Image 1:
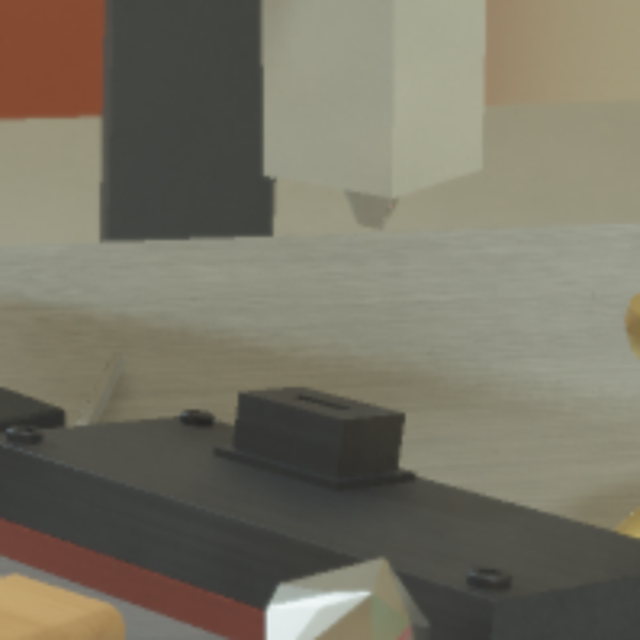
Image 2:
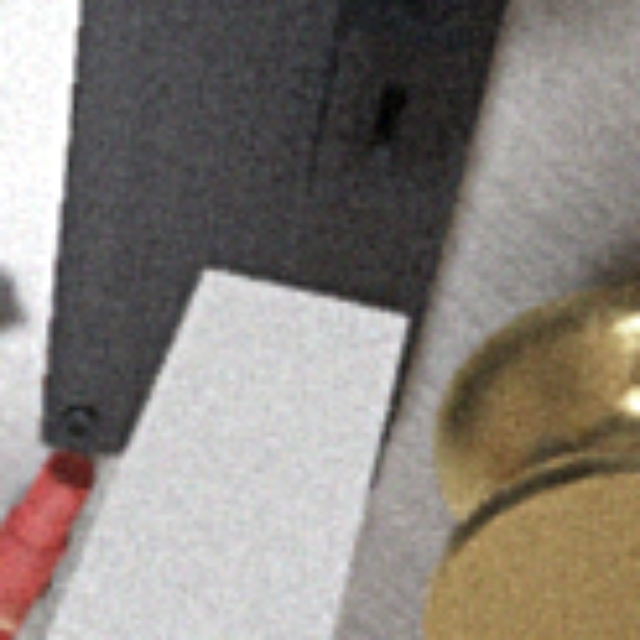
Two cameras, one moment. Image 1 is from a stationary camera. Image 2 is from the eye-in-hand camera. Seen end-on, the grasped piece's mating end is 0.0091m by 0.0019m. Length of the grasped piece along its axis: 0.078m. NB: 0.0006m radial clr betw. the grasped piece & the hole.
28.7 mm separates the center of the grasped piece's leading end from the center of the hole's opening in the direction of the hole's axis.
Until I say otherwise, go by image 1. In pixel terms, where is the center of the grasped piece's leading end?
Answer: (371, 226)
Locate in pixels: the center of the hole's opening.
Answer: (321, 402)
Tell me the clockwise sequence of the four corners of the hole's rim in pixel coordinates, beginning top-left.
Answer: (289, 396), (303, 395), (353, 408), (340, 409)
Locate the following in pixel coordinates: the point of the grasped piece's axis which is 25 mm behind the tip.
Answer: (372, 51)
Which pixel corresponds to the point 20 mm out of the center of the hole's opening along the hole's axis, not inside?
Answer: (338, 272)
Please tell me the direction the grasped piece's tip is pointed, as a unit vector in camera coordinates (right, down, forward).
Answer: [0.07, 0.91, 0.41]
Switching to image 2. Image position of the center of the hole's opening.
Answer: (388, 125)
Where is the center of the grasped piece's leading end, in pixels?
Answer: (302, 344)
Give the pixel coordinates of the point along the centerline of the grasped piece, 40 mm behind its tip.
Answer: (215, 613)
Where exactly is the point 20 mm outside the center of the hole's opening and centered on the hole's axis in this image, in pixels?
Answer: (401, 214)
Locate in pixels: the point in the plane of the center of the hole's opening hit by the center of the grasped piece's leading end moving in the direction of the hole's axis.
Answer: (297, 203)
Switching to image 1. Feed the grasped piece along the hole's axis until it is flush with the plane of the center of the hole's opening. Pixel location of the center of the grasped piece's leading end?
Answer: (345, 422)
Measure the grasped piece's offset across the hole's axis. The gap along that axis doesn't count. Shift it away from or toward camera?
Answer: Away
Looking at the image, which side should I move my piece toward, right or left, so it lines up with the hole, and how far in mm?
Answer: Left, 3.9 mm
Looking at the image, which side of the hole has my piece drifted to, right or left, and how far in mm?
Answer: Right, 3.9 mm
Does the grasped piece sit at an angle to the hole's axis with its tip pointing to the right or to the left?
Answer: Right
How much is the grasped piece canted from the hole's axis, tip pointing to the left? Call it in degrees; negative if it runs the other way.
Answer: -7
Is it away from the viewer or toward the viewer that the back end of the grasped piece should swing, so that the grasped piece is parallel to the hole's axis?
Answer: Away
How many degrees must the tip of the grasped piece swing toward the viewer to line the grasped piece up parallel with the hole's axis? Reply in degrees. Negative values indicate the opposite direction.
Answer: 9
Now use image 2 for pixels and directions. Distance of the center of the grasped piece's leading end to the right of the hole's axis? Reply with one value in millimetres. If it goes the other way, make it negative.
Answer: -11.2
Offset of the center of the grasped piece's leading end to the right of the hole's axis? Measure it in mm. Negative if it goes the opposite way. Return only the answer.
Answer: -11.2
